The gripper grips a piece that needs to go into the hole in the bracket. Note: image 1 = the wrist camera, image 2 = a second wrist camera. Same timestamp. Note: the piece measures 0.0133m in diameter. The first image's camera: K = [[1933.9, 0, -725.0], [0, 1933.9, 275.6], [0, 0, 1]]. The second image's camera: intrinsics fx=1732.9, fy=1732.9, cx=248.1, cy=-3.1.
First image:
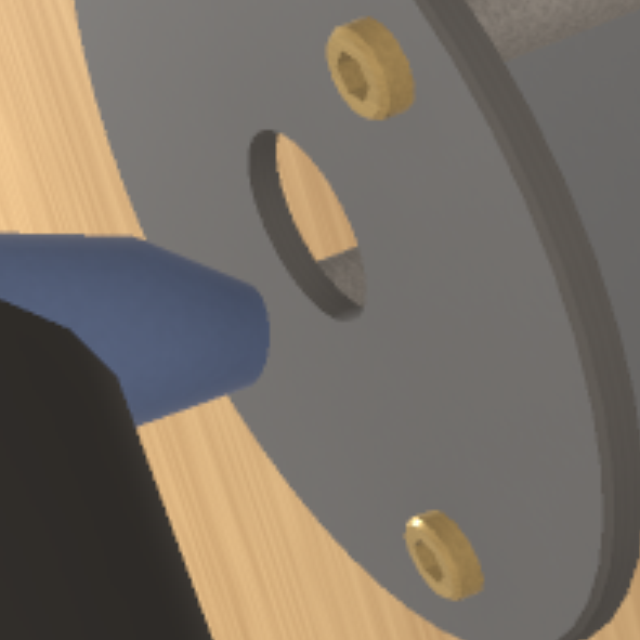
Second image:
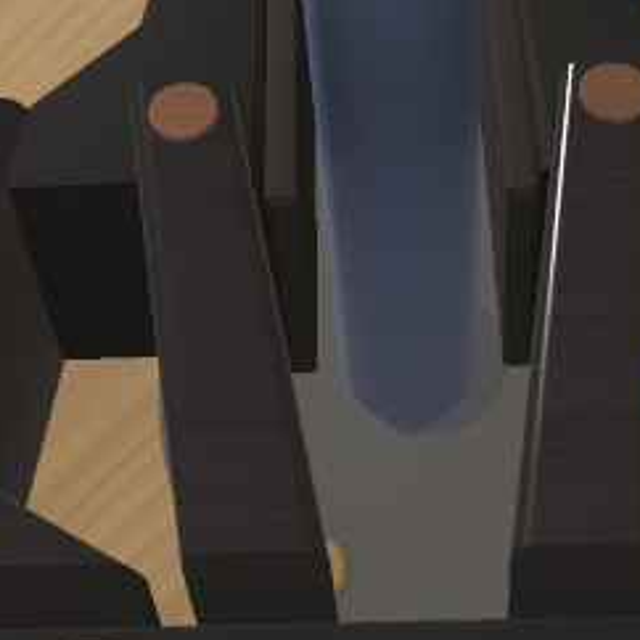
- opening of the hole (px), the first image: (304, 226)
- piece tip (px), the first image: (242, 335)
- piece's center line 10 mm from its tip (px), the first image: (96, 331)
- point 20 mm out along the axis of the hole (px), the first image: (30, 332)
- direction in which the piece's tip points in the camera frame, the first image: [1.00, 0.03, 0.00]
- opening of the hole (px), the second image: (441, 364)
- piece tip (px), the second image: (412, 402)
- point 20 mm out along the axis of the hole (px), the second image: (367, 306)
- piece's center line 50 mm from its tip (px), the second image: (395, 77)
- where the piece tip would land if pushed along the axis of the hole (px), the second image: (440, 422)
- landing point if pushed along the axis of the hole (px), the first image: (354, 292)
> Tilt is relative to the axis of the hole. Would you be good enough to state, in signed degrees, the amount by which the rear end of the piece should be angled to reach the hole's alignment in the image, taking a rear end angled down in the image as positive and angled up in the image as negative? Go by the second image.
+13°
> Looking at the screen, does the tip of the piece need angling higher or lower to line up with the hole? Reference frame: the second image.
Higher
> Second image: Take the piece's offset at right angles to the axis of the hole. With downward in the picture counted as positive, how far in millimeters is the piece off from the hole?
+6.0 mm
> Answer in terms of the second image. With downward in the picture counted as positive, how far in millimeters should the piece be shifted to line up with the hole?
-6.0 mm
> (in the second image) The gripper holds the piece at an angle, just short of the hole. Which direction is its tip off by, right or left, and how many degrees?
Left, 20 degrees
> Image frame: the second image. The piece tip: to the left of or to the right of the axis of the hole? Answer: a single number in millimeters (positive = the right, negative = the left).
-0.5
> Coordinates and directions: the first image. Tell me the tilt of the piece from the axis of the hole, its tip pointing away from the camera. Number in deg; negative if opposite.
11
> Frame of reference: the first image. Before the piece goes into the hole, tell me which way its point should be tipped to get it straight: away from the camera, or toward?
Toward
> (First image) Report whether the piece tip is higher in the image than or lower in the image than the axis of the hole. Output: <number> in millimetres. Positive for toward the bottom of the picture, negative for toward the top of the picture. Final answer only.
5.4
